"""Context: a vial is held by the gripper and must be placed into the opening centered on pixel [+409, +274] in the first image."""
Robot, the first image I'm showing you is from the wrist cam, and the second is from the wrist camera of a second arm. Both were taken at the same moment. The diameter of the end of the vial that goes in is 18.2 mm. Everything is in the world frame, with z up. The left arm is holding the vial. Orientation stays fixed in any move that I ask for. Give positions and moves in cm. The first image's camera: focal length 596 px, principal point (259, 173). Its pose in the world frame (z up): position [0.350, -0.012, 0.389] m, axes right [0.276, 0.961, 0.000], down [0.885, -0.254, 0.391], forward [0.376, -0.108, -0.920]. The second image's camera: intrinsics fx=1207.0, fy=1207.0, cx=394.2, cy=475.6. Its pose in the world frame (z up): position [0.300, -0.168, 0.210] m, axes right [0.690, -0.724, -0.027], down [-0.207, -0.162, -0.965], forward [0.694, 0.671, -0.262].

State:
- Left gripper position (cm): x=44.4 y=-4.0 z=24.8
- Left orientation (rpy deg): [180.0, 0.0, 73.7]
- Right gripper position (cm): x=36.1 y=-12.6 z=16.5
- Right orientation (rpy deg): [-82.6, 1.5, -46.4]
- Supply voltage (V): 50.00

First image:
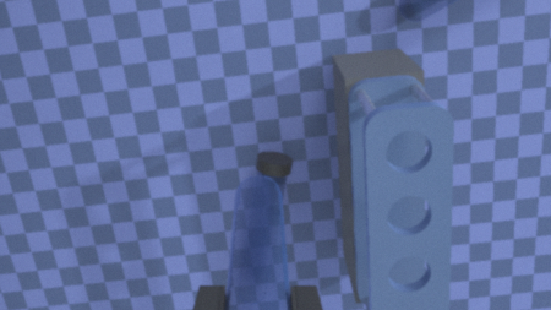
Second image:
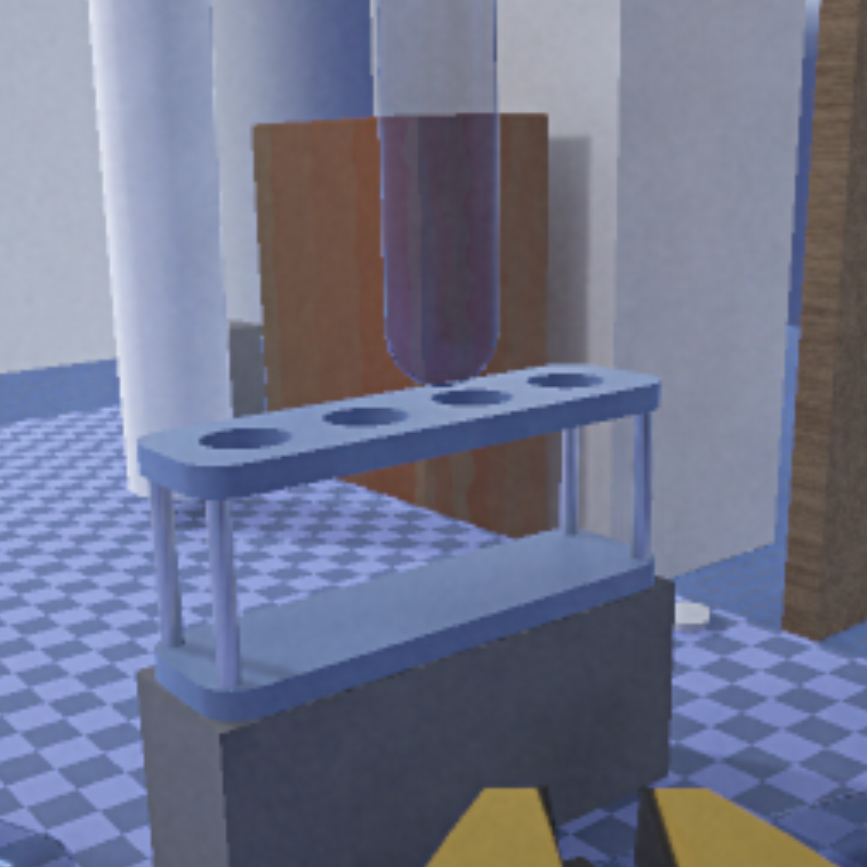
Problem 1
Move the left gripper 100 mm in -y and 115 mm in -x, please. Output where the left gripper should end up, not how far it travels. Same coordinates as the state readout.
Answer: x=32.9 y=-14.0 z=24.8

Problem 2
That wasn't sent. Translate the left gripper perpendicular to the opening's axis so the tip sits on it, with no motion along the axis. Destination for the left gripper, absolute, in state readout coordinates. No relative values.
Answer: x=51.4 y=1.3 z=24.8
